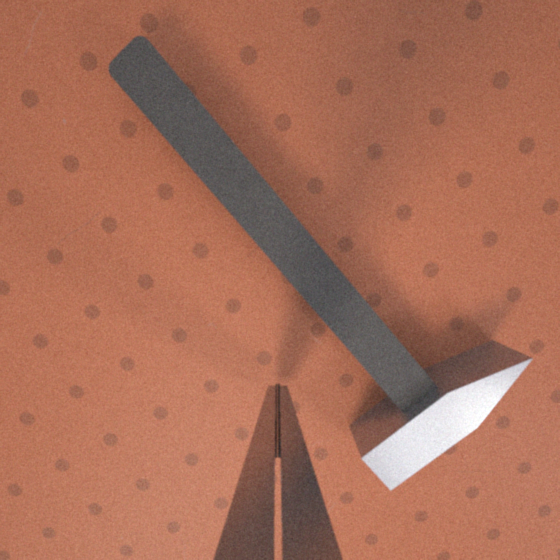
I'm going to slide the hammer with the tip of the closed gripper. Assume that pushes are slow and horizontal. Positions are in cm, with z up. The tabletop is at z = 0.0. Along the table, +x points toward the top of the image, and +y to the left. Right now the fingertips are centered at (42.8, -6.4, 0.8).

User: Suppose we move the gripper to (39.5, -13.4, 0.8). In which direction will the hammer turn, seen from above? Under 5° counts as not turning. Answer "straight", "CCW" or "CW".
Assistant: CCW

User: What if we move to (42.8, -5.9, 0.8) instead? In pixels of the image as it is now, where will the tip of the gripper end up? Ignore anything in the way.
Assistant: (266, 396)
